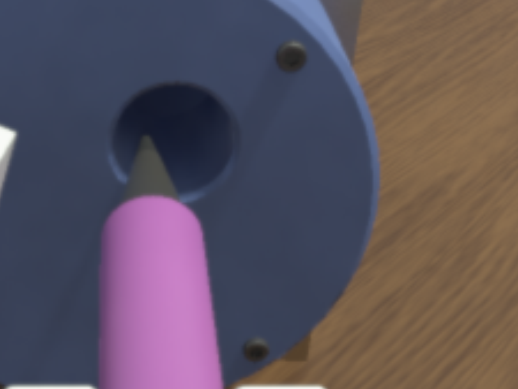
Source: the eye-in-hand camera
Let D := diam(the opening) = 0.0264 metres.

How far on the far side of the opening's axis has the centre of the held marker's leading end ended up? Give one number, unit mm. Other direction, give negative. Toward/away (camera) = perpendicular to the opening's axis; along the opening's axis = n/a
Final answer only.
-1.9

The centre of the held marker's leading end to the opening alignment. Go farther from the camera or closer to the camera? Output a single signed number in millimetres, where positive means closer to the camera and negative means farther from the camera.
-1.9

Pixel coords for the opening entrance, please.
x=173, y=144

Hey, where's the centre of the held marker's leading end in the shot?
x=145, y=139

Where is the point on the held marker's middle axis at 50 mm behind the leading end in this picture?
x=153, y=263

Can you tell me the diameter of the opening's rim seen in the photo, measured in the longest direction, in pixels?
122 px

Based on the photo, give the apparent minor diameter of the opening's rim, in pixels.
110 px

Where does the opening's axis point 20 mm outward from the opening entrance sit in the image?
x=178, y=188

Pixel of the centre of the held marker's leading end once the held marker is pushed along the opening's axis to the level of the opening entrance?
x=145, y=139

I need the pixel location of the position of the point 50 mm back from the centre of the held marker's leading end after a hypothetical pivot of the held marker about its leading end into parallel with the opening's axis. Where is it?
x=153, y=263

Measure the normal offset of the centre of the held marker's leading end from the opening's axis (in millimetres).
6.2 mm
